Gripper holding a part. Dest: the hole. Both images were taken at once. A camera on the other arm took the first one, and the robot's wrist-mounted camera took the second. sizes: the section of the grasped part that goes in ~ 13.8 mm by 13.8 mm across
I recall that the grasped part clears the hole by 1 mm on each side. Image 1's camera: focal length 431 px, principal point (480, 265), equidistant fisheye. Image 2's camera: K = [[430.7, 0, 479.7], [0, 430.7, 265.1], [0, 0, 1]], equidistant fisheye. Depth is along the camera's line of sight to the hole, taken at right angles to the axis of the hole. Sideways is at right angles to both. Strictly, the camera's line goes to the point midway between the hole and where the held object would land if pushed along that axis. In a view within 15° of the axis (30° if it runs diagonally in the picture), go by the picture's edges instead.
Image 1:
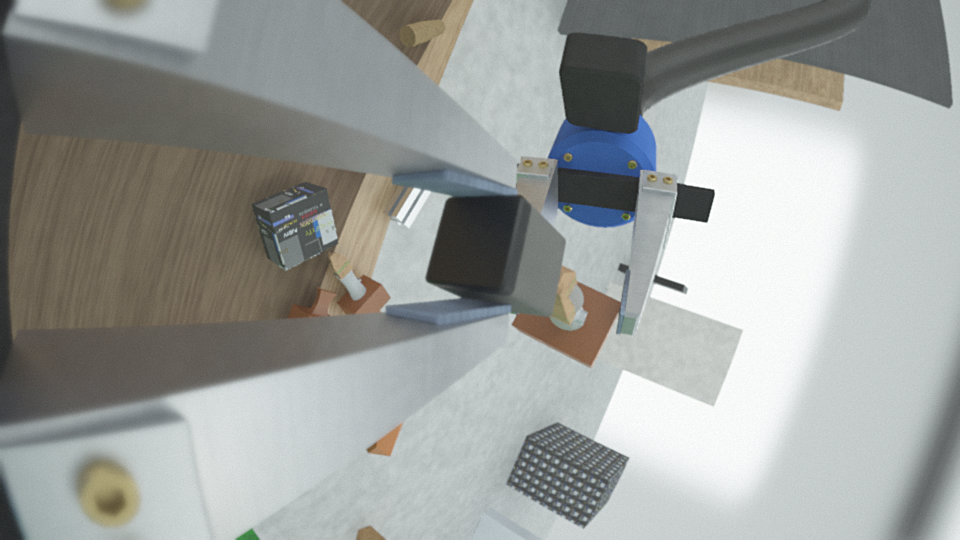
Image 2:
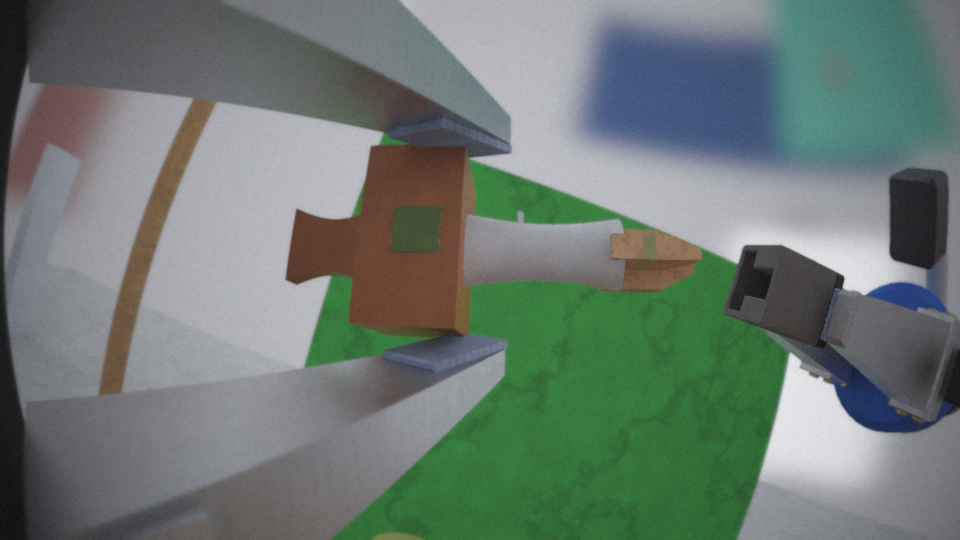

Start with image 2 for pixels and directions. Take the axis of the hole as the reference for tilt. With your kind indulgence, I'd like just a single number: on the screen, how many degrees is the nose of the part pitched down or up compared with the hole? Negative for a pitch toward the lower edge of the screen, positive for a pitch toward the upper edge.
+16.7°
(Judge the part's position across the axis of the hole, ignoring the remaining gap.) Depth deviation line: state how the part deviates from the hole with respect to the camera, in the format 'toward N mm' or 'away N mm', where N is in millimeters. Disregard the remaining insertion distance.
toward 4 mm
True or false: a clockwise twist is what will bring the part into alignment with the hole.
True
